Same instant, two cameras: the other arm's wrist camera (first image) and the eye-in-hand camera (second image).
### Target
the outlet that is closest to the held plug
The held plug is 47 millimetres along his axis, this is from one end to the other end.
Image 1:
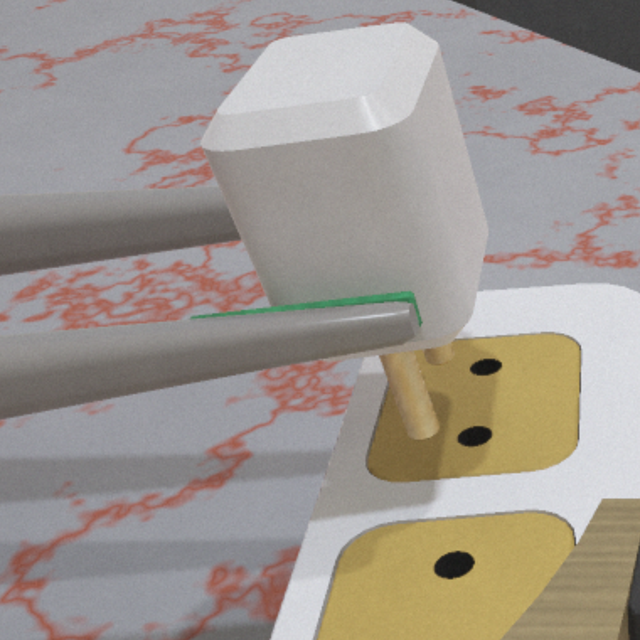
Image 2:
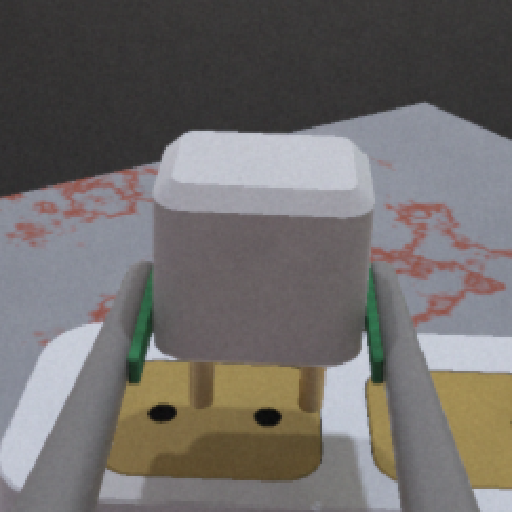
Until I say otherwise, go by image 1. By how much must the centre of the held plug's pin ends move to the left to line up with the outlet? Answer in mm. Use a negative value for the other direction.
-7
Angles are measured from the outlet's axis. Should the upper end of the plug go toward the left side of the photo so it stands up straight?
No
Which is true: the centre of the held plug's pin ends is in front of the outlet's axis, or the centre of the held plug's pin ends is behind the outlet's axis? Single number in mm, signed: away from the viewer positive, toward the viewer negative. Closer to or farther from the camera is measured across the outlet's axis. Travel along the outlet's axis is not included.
-6
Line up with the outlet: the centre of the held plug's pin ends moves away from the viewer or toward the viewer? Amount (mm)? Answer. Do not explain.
6 mm away
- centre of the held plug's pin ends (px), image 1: [433, 394]
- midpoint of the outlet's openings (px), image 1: [480, 400]
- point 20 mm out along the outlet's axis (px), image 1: [455, 285]
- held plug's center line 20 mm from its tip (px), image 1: [391, 272]
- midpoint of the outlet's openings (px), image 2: [215, 414]
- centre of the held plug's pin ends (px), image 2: [256, 403]
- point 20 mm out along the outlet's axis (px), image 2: [217, 317]
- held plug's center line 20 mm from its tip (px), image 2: [260, 306]
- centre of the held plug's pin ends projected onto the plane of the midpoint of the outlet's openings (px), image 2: [254, 435]
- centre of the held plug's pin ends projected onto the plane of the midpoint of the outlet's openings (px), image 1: [442, 430]
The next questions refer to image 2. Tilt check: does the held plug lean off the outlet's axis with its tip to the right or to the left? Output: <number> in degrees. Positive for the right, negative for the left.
0.0
